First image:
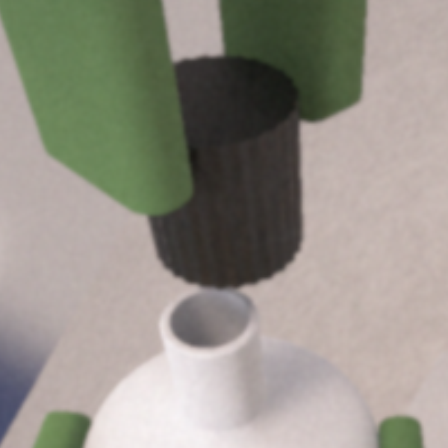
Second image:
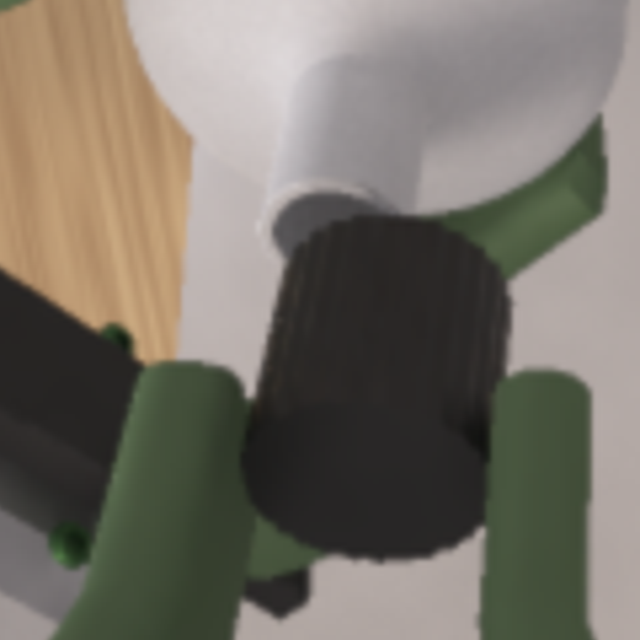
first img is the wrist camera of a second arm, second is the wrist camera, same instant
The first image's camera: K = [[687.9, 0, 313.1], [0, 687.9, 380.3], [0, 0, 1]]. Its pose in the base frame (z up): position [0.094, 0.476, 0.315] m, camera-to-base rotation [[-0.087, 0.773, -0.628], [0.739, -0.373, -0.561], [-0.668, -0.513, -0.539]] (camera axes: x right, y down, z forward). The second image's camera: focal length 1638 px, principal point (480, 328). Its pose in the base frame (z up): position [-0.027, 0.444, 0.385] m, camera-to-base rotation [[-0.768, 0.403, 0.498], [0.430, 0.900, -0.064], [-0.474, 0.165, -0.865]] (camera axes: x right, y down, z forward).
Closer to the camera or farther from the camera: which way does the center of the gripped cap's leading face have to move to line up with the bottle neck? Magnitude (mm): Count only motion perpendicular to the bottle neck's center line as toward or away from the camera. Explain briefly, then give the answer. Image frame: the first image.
The first image: leading end at (229, 238), bottle neck at (209, 318)
The second image: leading end at (396, 299), bottle neck at (335, 238)
Let g be the gap along the axis, d the offset away from the first image's camera, and s the offset to the right in the first image
s ≈ 3.5 mm
In the first image it looks 8.4 mm out along the axis: 0.71 g + 0.71 d - 0.02 s = 8.4
In the second image it looks 3.4 mm out along the axis: 0.7 g - 0.66 d + 0.29 s = 3.4
Solving: g = 7.5 mm, d = 4.4 mm
=> Closer, 4.4 mm
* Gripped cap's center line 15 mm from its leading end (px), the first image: (212, 113)
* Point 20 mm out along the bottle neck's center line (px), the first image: (183, 167)
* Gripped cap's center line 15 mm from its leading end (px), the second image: (370, 467)
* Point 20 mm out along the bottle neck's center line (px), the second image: (296, 447)
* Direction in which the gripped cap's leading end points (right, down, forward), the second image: [0.08, -0.72, 0.69]
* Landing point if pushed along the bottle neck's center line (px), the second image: (407, 225)
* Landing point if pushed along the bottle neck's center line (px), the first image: (235, 288)
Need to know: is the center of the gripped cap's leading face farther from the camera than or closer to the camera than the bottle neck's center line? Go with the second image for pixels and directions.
Closer
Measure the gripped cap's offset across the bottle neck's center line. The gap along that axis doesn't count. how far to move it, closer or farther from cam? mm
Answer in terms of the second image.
farther, 2.5 mm
